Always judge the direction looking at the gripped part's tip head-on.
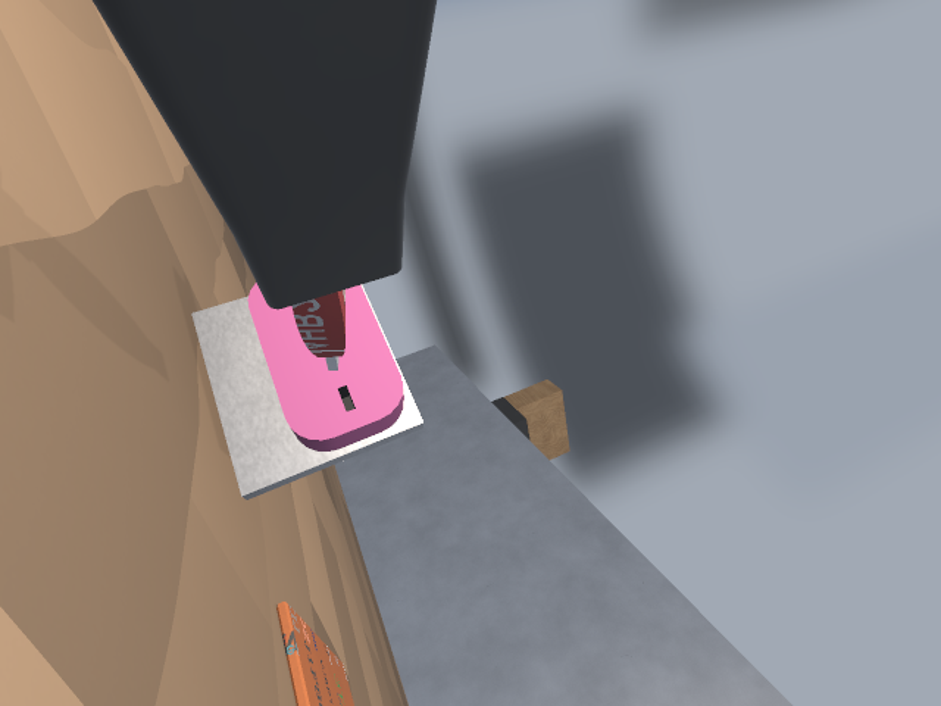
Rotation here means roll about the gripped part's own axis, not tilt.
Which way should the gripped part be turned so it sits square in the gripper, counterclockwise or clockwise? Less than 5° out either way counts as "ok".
clockwise
